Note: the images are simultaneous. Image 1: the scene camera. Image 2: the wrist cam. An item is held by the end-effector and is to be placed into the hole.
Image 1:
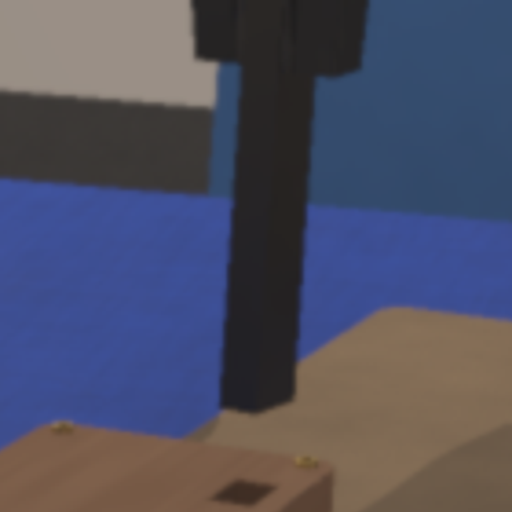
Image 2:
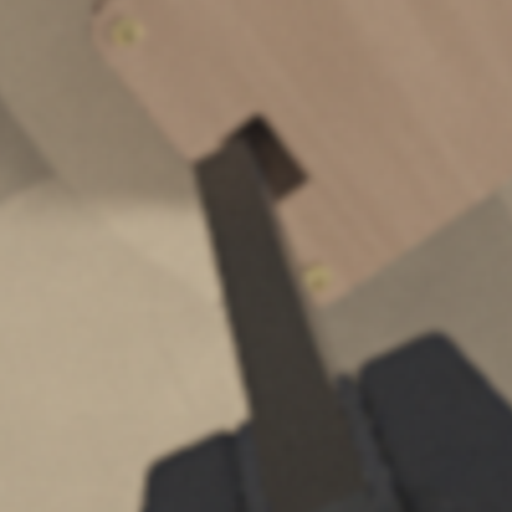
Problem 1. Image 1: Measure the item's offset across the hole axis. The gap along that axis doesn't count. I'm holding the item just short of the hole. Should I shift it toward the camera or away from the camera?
I should shift it away from the camera.
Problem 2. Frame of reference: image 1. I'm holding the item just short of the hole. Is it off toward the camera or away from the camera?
It's off toward the camera.
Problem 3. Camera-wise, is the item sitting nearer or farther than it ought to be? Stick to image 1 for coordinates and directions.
nearer
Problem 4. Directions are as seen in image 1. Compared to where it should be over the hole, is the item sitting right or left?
right
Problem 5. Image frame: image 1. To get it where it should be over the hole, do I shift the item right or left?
left
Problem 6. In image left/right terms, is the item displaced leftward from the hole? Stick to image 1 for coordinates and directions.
No
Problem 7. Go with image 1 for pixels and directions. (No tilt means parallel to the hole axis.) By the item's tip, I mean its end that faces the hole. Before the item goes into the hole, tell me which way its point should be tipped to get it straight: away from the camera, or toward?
Away
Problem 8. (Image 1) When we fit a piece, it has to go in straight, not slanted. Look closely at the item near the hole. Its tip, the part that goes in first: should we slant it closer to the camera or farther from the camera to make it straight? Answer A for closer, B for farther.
B
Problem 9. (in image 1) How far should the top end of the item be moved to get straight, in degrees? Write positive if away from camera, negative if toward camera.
-3°
